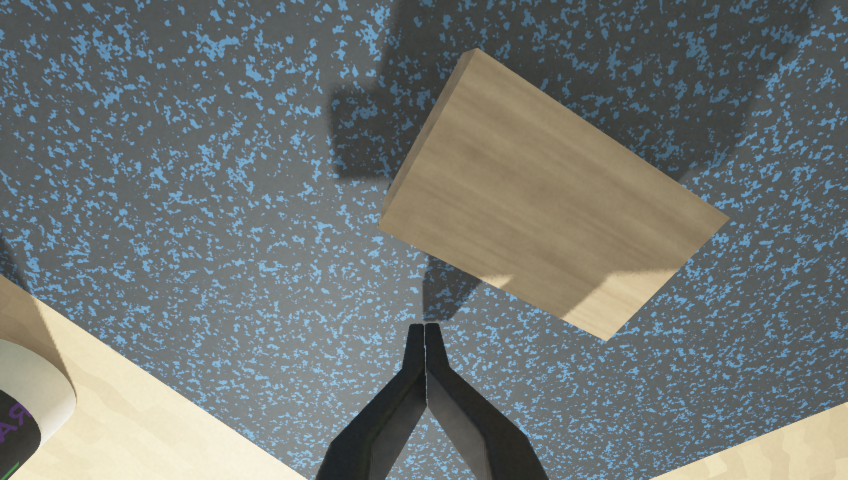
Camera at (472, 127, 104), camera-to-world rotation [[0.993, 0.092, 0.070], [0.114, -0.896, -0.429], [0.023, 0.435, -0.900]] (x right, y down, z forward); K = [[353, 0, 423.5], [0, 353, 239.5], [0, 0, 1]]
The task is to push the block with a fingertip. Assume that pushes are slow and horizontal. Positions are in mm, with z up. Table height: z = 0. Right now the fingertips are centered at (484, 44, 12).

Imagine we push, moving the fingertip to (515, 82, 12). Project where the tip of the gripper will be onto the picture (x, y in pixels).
(544, 254)

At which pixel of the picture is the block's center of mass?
(539, 206)

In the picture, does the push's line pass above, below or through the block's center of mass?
Below it

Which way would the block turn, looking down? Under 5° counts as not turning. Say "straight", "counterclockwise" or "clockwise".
counterclockwise

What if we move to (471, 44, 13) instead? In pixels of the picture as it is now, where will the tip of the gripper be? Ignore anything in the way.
(387, 343)
